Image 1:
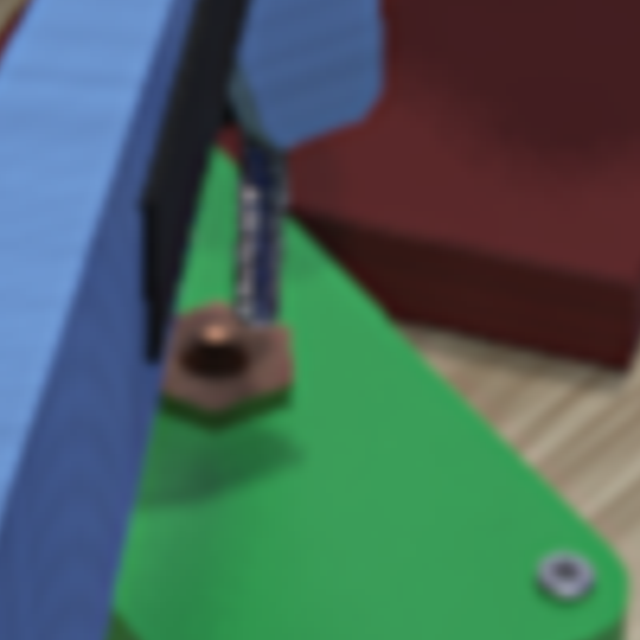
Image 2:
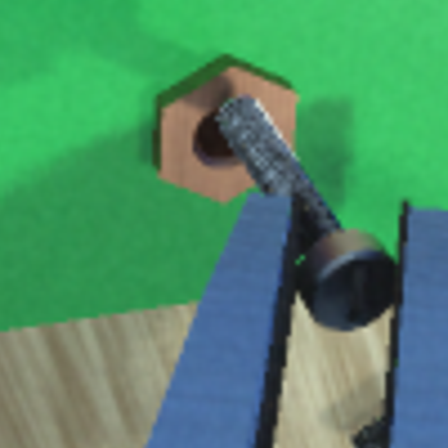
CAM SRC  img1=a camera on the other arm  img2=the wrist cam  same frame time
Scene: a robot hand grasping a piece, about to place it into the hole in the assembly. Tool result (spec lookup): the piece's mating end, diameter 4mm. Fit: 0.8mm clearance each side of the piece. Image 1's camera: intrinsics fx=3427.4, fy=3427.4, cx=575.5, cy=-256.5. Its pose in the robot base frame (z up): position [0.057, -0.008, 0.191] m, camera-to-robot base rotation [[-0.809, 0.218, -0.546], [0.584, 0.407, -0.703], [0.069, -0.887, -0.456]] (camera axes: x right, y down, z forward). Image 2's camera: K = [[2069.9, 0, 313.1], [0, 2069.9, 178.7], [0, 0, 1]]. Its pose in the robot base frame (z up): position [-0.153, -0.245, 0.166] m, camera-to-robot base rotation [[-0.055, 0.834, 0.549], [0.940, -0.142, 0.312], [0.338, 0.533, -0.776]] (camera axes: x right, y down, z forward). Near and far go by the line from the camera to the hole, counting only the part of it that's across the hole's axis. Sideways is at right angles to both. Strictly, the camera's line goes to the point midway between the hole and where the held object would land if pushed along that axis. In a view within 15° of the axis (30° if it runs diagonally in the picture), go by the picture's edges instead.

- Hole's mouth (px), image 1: (215, 353)
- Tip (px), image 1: (256, 313)
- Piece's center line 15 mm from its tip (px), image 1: (263, 158)
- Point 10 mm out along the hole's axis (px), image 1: (218, 250)
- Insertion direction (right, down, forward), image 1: [-0.07, 0.89, 0.46]
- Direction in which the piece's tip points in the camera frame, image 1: [-0.08, 0.88, 0.47]
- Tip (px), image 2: (238, 114)
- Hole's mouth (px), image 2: (228, 136)
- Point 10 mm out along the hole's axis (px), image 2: (265, 198)
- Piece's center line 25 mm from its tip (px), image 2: (348, 281)
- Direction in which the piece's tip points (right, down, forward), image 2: [-0.36, -0.53, 0.77]
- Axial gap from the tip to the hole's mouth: 2 mm
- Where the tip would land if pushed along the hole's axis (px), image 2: (229, 99)
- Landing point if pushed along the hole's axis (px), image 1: (255, 339)

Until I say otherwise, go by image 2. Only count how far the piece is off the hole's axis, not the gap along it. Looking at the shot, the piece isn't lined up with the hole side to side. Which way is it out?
Right

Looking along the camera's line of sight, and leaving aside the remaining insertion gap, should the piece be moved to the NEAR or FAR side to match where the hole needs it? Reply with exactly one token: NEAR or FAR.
FAR
